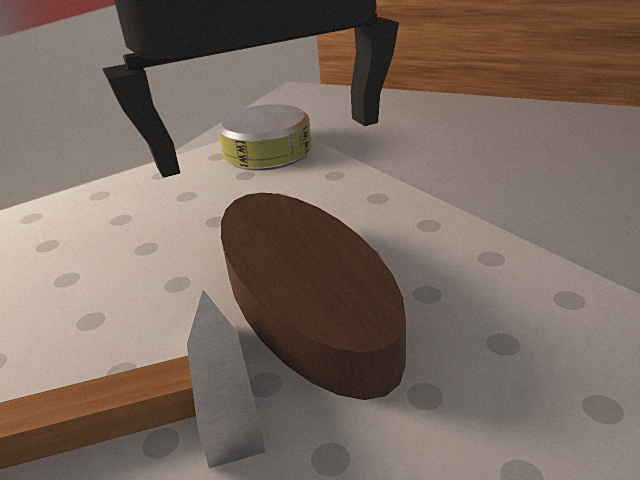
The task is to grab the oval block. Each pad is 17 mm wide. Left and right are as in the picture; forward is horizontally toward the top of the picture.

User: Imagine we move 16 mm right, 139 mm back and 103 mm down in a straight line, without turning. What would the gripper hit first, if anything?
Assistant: The oval block
